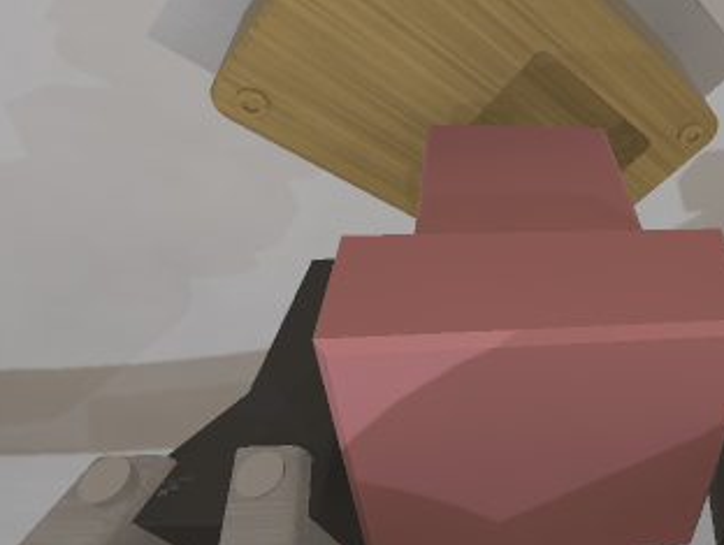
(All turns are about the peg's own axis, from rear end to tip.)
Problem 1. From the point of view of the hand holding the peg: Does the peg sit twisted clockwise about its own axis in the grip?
Yes
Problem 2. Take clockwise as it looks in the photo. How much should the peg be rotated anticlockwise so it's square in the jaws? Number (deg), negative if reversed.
6
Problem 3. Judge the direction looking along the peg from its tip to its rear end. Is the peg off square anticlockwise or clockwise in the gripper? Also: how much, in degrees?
Anticlockwise, 6°
